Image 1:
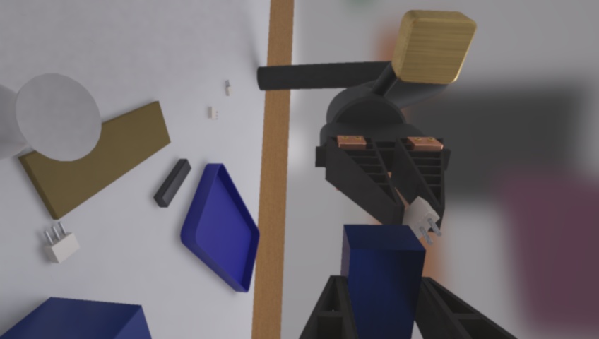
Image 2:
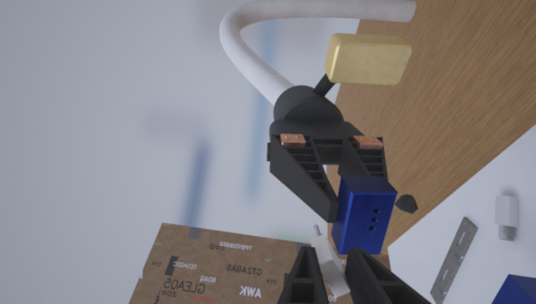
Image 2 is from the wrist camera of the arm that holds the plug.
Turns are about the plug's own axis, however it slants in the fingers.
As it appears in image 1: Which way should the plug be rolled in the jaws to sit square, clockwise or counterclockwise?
Counterclockwise

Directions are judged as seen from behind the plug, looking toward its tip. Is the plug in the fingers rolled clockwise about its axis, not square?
No
